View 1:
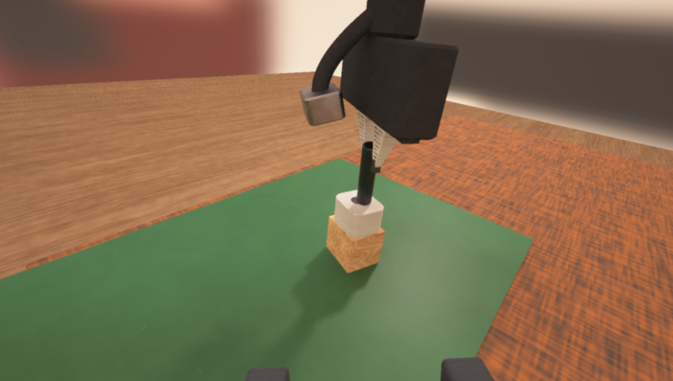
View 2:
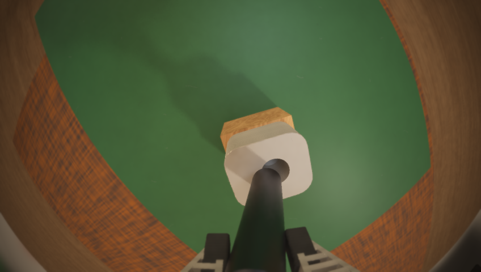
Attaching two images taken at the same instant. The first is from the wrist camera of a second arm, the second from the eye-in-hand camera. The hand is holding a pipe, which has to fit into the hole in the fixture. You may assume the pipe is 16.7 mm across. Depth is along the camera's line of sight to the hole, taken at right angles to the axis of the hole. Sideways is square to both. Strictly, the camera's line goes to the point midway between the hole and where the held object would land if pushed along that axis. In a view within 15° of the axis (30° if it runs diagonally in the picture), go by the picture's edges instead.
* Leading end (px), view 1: (363, 200)
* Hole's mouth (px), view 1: (358, 200)
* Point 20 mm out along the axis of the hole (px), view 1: (360, 184)
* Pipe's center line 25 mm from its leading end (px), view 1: (366, 182)
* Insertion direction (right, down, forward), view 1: [-0.09, 0.87, 0.48]
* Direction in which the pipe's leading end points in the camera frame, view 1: [-0.04, 0.76, 0.64]
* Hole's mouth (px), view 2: (275, 171)
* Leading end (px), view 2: (266, 181)
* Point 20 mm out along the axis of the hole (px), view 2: (283, 190)
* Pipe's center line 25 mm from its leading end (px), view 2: (264, 203)
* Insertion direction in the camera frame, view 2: [-0.02, -0.26, 0.96]
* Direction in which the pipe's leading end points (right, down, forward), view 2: [0.17, -0.17, 0.97]
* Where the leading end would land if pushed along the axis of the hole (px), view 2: (266, 179)
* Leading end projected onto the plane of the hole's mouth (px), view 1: (363, 202)

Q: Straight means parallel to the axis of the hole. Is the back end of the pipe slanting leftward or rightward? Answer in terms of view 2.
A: It slants leftward.

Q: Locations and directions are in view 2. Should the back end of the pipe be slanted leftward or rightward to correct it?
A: It should be slanted rightward.

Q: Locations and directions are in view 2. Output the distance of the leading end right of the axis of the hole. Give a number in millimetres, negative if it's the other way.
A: -6.6

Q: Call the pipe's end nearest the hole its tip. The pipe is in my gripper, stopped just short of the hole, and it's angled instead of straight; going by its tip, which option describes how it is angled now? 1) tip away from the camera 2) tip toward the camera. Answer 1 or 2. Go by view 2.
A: 1

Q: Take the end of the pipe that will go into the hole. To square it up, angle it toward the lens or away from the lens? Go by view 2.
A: Toward the lens

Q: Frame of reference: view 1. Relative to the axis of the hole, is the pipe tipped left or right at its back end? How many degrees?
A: Left, 1.1 degrees

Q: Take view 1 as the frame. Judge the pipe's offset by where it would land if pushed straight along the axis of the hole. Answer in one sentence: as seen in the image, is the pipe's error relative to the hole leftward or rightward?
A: Its error is rightward.

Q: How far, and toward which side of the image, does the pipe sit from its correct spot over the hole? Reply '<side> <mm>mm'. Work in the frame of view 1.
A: right 6.2mm
